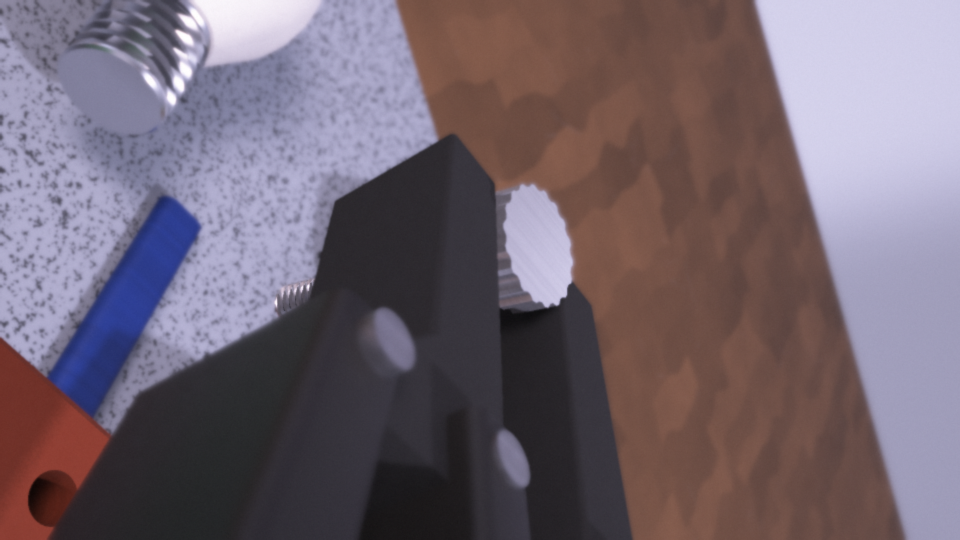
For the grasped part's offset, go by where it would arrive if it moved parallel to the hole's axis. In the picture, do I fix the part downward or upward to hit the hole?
Fix it downward in the picture.
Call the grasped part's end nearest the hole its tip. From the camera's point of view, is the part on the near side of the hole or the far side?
The far side.
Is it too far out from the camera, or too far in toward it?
Too far out from the camera, 20 mm.
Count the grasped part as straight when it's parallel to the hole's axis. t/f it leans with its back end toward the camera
true
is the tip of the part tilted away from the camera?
yes
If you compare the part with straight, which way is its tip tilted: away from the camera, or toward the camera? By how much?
Away from the camera, 2.9 degrees
